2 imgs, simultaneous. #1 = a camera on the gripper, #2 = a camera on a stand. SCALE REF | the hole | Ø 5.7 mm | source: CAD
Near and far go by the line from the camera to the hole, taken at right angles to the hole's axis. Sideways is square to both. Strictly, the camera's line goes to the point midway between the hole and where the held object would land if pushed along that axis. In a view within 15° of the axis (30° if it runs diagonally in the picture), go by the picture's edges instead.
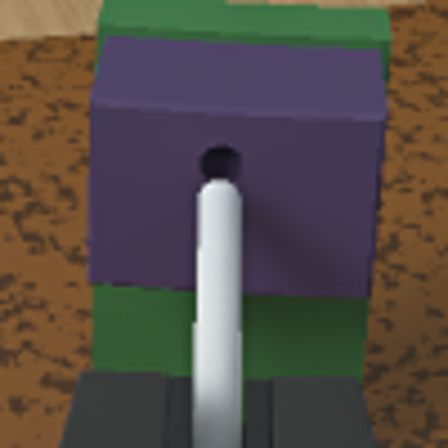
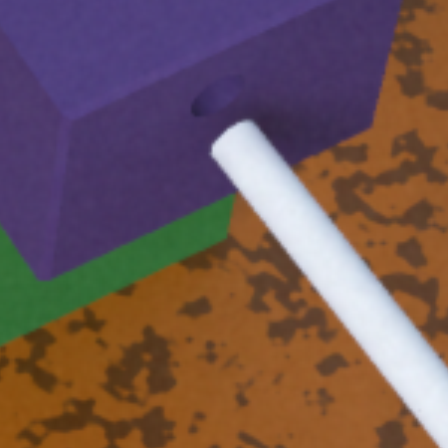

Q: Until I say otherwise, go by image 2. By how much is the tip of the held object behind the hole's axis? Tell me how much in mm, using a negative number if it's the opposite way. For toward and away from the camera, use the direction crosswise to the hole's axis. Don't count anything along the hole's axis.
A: 2.5
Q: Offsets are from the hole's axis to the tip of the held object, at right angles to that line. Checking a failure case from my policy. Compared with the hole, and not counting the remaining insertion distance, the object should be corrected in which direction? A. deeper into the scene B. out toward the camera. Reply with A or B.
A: B
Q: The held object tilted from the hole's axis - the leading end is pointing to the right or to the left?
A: left
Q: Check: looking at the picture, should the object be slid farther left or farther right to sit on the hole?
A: Farther right
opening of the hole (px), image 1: (221, 165)
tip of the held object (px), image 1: (219, 196)
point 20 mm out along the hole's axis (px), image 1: (213, 248)
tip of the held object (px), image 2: (233, 139)
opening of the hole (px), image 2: (217, 95)
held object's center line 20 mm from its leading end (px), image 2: (360, 301)
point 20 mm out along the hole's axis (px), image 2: (336, 261)
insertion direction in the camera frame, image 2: [-0.45, -0.78, 0.43]
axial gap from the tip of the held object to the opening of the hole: 3.3 mm
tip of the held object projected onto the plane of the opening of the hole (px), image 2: (214, 112)
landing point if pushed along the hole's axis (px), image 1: (220, 183)
